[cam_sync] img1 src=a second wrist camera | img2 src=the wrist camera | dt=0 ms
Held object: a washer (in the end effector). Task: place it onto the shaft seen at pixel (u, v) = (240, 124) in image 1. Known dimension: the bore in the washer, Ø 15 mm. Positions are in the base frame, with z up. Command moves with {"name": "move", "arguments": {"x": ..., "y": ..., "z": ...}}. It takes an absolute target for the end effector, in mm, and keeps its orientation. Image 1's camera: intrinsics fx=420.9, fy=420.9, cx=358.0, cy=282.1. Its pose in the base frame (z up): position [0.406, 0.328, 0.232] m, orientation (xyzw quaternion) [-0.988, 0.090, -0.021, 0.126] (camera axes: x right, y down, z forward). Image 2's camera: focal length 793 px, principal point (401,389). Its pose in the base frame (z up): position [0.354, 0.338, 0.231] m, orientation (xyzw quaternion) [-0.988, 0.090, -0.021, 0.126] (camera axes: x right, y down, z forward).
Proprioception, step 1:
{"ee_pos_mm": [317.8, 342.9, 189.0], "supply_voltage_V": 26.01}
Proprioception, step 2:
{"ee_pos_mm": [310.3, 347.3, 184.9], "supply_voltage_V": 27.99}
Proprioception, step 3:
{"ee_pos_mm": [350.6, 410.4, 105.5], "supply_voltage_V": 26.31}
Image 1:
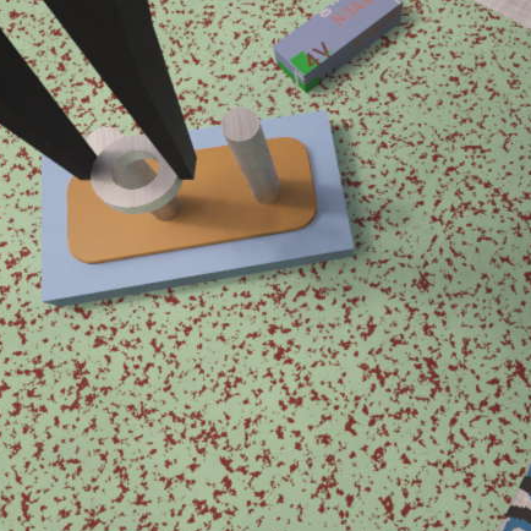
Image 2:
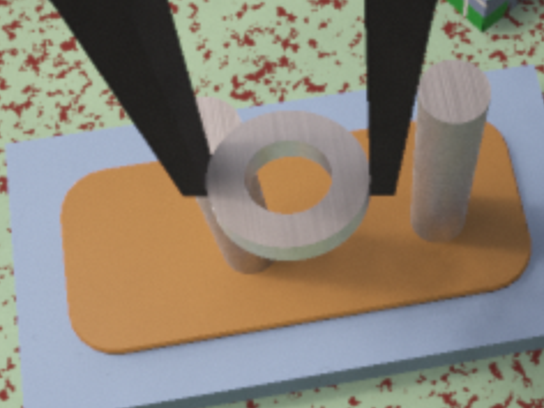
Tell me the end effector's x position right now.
350.6 mm
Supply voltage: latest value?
26.31 V
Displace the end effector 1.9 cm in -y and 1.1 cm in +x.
{"name": "move", "arguments": {"x": 361.6, "y": 391.4, "z": 105.5}}
